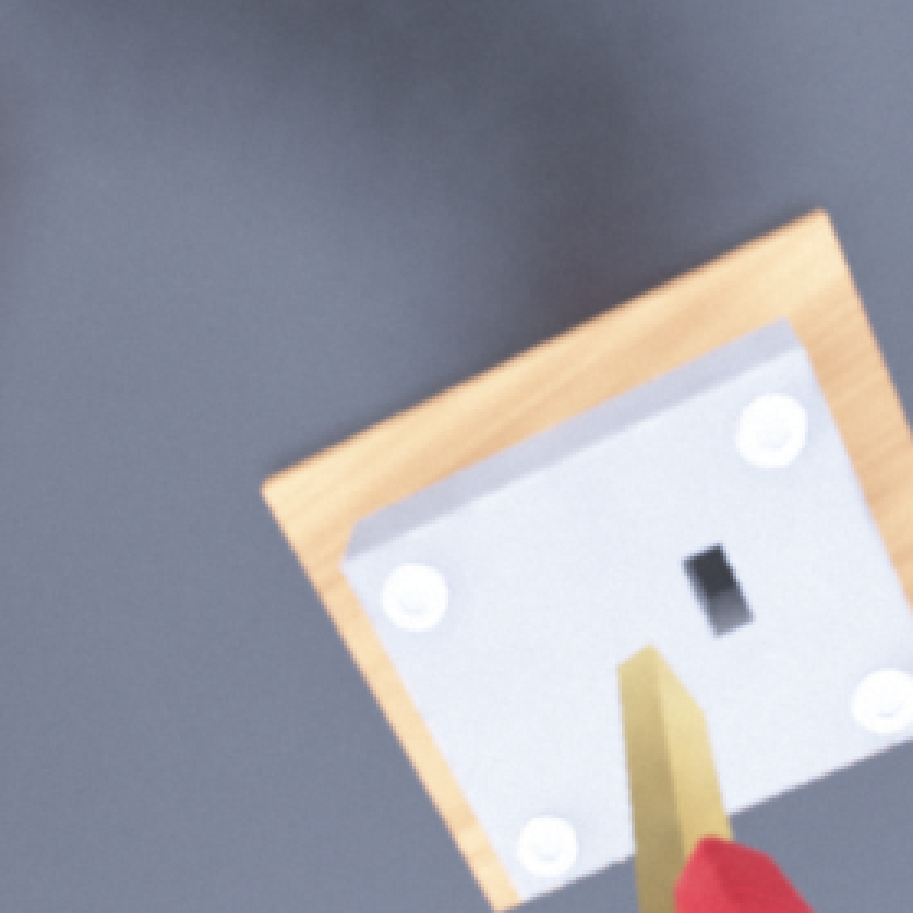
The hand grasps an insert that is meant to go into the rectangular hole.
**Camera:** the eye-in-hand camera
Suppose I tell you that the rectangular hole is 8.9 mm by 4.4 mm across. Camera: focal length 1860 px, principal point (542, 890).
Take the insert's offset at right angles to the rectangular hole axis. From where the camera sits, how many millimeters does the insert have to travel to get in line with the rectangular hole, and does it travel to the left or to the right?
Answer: 6.9 mm, to the right

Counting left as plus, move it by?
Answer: -6.9 mm

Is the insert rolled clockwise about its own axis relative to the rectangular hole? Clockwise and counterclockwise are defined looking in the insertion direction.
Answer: No

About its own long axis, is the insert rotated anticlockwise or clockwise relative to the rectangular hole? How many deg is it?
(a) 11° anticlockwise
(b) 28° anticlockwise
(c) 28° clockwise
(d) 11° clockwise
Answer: a

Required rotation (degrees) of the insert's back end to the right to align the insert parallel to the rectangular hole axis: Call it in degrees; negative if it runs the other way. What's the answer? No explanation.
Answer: 0

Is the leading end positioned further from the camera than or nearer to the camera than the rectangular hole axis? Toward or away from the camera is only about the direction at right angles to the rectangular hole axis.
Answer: Further

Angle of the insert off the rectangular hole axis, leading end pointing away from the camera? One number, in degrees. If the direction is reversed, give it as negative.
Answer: 0

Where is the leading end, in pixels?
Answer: (660, 689)

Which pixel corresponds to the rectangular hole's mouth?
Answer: (718, 592)

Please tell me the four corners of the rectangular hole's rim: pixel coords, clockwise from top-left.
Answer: (679, 562), (721, 543), (757, 622), (716, 640)

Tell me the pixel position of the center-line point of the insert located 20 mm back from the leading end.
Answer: (675, 780)

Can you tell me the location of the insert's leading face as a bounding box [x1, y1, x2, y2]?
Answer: [615, 640, 705, 736]

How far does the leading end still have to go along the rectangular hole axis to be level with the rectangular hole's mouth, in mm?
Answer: 18.2 mm

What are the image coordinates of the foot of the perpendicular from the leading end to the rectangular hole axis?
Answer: (734, 658)

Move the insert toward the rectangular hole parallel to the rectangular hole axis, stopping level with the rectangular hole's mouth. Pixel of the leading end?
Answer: (651, 621)
